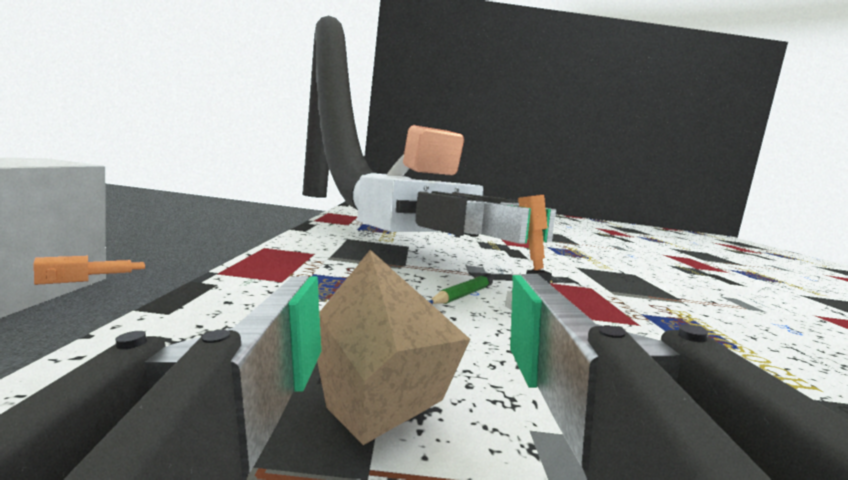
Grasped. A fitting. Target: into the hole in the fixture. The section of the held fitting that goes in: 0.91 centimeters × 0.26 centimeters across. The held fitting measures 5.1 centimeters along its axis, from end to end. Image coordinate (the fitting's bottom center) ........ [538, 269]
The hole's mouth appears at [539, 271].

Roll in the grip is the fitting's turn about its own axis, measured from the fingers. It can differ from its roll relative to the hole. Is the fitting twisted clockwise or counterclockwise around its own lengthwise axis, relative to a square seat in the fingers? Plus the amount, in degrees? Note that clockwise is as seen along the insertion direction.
Unclear from this view: probably between 25.0° clockwise and 10.0° counterclockwise. I'd look again from closer, or from another side.

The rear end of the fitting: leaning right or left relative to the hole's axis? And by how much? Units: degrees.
Left, 15.5°

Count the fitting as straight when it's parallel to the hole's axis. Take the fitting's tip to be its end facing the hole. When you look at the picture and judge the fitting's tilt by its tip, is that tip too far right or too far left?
The tip is too far right.

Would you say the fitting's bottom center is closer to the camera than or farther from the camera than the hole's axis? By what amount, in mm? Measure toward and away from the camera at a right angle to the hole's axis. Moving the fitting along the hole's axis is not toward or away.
Can't tell exactly from this view: somewhere between 7.0 mm closer and 6.0 mm farther. I'd look again from closer, or from another side.

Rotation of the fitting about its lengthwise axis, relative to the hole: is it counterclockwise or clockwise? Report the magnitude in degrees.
Unclear from this view: probably between 24.0° clockwise and 11.0° counterclockwise. I'd look again from closer, or from another side.

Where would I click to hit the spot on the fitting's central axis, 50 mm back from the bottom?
[531, 197]

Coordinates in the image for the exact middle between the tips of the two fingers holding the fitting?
[538, 226]

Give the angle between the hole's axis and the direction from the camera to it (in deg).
77.4°

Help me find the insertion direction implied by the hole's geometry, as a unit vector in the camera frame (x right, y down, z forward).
[-0.13, 0.98, 0.17]

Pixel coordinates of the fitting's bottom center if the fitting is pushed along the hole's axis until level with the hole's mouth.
[538, 270]

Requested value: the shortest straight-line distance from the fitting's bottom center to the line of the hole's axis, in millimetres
3.2 mm
